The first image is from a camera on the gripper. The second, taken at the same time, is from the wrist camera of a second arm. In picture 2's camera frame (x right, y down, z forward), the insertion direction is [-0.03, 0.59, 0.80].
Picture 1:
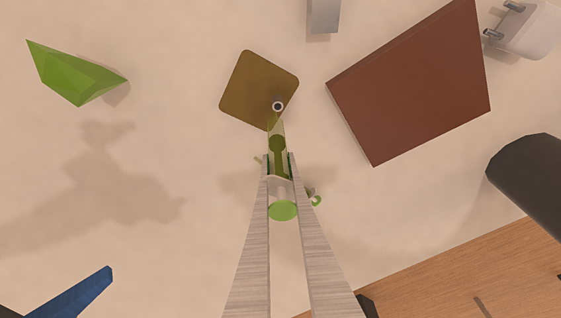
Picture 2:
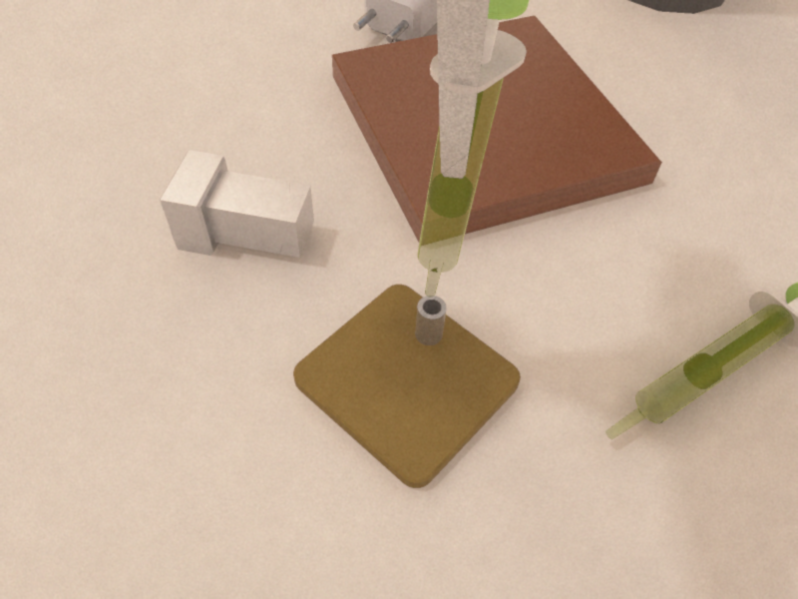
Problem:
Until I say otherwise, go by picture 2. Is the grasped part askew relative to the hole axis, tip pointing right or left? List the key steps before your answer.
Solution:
Tip at (430, 293)
50 mm back along its center line: (454, 178)
If it were straight, that would be at (443, 176)
The difference has a component of 11.3 px right
At about 3.87 px/mm, that's 11.3 / 3.87 = 2.9 mm
Its rear end leans asin(2.9 / 50) = 3° that way, so its tip points left
Answer: left
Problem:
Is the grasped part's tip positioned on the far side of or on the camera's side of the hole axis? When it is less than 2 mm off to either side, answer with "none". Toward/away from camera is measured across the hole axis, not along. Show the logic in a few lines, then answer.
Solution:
Picture 2: tip at (430, 293), hole at (432, 307)
Picture 1: tip at (274, 111), hole at (277, 106)
Let g be the gap along the axis, d the offset away from picture 2's camera, and s the offset to the right in picture 2
s ≈ -1.1 mm
In picture 2 it looks 4.3 mm out along the axis: 0.59 g + 0.81 d = 4.3
In picture 1 it looks -3.4 mm across the axis (right is positive): 1.0 d = -3.4
Solving: g = 12.0 mm, d = -3.4 mm
Answer: camera's side
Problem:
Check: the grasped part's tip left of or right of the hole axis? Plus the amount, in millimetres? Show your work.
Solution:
Tip at (430, 293), hole at (432, 307)
Gap along the axis ≈ 12.0 mm
Pushed straight in, it lands at (427, 314)
Its miss has a component of 3.4 px left
Scale that way ≈ 3.01 px/mm
Offset = 3.4 / 3.01 = 1.1 mm
Answer: left, 1.1 mm
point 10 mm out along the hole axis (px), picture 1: (278, 111)
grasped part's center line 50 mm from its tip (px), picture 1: (277, 148)
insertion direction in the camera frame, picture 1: [-0.03, -0.59, 0.81]
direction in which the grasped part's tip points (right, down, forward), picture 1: [-0.04, -0.63, 0.77]
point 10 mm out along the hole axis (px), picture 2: (434, 288)
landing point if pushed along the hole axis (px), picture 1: (273, 105)
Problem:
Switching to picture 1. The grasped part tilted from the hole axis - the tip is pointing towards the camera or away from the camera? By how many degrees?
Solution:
towards, 3°
